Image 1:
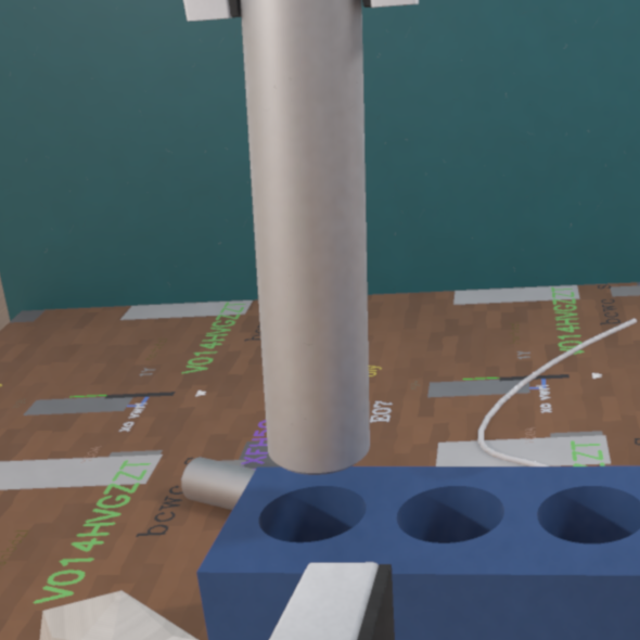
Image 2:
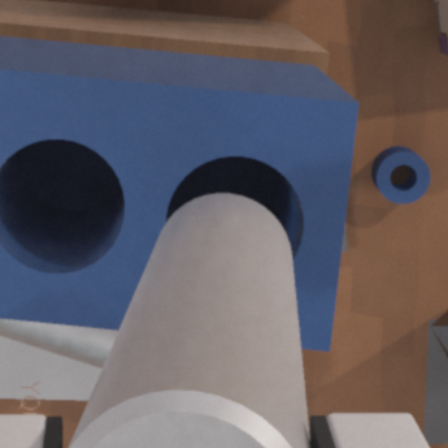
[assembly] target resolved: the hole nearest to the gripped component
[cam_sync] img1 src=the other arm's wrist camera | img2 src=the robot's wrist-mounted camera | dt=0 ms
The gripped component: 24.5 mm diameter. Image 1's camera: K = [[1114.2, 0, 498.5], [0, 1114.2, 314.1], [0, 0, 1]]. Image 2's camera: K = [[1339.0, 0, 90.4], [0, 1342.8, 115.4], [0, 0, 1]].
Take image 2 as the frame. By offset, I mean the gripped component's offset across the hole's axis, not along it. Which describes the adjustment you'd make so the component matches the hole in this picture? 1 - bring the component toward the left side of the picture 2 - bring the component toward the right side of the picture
2

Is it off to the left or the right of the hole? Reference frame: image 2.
left

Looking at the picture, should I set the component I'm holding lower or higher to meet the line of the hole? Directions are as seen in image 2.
higher

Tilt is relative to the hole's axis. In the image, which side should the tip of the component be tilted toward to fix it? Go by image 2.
Left

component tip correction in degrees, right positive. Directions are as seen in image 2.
-5

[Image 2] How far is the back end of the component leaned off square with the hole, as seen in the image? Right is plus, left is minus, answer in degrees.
-5°

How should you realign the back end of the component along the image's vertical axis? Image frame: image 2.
Tilt it down

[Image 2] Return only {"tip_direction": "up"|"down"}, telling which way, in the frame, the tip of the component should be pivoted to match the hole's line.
{"tip_direction": "up"}
